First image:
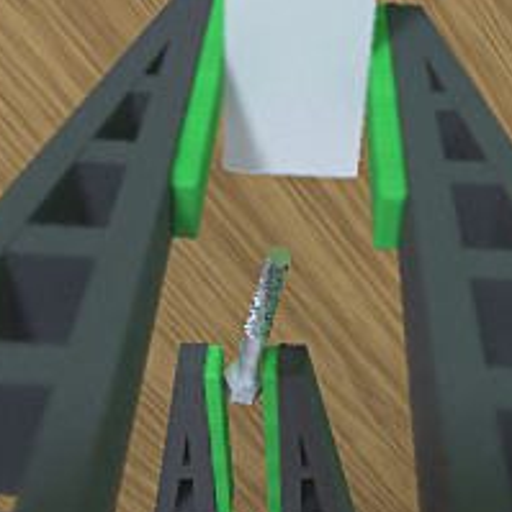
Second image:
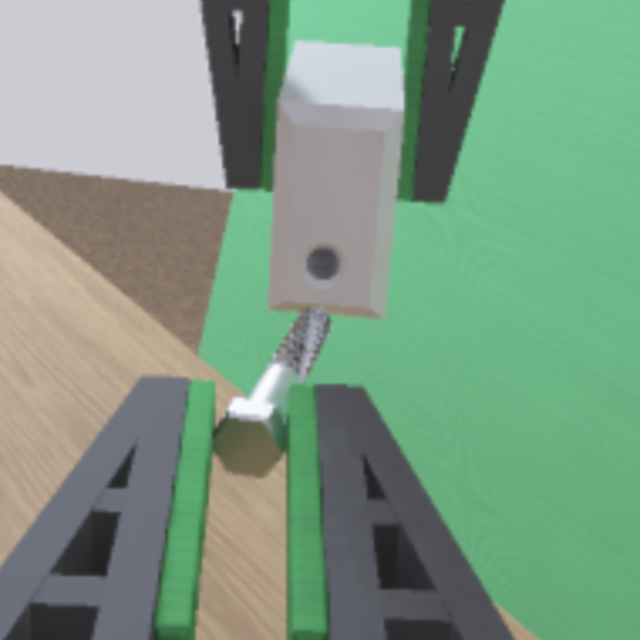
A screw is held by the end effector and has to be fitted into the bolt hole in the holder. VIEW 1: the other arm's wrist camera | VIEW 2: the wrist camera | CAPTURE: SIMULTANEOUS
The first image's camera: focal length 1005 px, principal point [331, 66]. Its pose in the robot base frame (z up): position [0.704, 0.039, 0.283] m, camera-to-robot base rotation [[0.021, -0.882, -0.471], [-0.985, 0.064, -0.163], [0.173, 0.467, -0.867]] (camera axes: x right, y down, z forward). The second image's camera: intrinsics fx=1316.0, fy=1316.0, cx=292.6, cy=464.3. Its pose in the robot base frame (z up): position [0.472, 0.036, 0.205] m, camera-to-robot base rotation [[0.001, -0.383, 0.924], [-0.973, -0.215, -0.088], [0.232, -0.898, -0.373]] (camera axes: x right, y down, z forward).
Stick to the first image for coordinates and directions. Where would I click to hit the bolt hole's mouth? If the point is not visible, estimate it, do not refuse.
[288, 90]
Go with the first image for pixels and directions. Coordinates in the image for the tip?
[278, 254]
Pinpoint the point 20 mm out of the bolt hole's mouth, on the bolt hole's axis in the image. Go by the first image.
[282, 202]
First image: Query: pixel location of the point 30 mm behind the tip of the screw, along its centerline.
[242, 384]
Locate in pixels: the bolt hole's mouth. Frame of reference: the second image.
[322, 266]
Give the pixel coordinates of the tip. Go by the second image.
[314, 323]
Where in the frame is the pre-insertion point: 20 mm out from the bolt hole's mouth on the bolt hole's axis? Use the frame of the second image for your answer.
[316, 324]
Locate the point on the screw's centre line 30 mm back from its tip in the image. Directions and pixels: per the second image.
[248, 442]
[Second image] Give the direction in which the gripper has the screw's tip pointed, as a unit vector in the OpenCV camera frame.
[0.21, -0.45, 0.87]
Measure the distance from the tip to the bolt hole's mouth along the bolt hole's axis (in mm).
27.4 mm
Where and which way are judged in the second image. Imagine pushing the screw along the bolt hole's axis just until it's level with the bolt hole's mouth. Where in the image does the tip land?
[323, 243]
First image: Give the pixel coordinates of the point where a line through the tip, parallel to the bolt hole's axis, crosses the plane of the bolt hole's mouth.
[286, 103]
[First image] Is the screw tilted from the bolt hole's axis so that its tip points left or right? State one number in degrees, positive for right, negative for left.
8.9
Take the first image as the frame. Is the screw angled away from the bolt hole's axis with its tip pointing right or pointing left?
right
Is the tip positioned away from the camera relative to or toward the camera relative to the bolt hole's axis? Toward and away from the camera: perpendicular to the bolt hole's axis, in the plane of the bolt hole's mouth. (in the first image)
toward
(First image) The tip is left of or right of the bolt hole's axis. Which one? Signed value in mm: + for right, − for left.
-0.1
